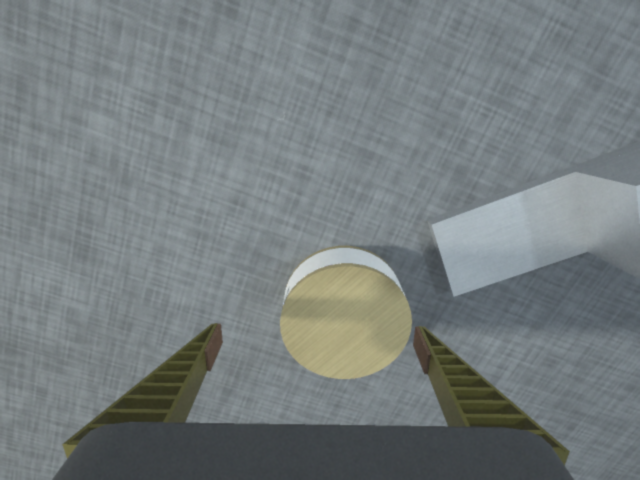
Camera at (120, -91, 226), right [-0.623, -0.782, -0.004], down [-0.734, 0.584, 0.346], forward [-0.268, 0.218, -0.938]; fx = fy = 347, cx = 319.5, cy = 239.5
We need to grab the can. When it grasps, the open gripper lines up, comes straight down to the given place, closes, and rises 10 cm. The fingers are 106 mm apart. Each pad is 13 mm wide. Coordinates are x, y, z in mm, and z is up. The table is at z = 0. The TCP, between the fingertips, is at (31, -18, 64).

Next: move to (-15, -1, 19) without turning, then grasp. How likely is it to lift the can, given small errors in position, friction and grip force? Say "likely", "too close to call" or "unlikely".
too close to call

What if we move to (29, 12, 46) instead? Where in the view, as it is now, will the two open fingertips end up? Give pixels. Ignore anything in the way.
(196, 343) and (367, 346)

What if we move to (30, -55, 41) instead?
(277, 278) and (456, 281)

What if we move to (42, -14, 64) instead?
(202, 323) and (396, 326)

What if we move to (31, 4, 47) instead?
(203, 335) and (377, 338)

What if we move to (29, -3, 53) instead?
(211, 337) and (389, 340)

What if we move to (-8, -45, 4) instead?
(308, 299) and (453, 301)
